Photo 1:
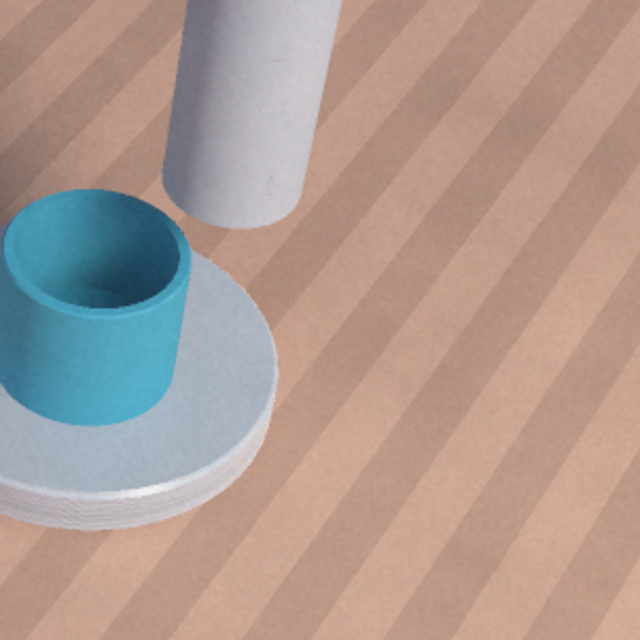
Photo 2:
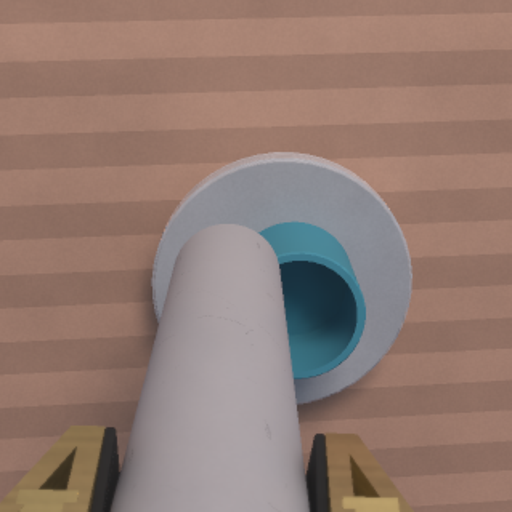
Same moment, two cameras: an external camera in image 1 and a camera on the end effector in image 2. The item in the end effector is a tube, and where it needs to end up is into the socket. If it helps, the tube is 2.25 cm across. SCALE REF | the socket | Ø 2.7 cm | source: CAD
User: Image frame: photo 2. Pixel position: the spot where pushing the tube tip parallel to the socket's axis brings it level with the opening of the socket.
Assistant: [227, 258]
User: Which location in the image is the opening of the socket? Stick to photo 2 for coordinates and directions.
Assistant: [299, 316]
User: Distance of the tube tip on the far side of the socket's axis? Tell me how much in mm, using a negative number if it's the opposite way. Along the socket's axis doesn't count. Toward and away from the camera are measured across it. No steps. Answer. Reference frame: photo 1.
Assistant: 8.6
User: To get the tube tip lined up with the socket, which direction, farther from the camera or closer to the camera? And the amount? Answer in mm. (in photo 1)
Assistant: 8.6 mm closer
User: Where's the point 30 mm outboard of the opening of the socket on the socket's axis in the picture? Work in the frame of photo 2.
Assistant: [309, 377]
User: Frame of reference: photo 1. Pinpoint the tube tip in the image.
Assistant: [231, 181]
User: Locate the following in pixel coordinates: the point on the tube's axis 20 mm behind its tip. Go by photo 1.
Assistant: [249, 79]
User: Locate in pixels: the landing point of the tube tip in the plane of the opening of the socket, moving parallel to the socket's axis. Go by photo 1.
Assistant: [222, 232]
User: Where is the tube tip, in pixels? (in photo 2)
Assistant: [226, 274]
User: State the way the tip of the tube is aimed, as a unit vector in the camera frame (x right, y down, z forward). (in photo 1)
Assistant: [-0.05, 0.64, 0.77]
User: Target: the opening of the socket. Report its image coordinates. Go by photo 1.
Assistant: [96, 250]
